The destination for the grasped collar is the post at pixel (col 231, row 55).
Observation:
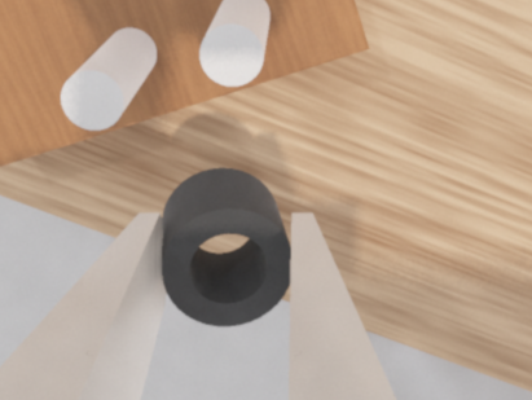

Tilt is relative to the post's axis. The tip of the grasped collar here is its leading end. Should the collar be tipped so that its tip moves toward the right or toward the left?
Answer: Its tip should move toward the right.
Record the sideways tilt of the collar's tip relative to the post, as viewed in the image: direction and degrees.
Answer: Left, 9°
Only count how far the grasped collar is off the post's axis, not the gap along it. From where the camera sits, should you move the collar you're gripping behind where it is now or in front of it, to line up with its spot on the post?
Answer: In front
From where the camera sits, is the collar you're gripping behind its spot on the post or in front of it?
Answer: Behind
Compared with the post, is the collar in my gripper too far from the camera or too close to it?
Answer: It's too far from the camera.
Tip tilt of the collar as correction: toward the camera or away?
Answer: As correction, the tip should be tilted 2° toward the camera.
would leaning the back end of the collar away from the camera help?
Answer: yes
